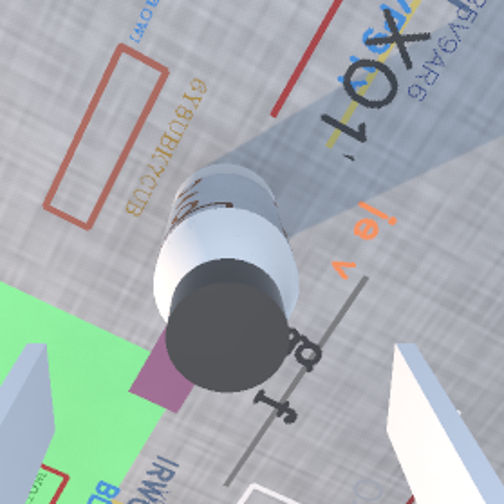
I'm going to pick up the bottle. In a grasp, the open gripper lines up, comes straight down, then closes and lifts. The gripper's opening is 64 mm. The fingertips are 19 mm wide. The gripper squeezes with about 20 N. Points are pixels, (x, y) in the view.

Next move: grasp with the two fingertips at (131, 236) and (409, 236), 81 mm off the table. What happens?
A finger catches its edge, and pushes it aside.
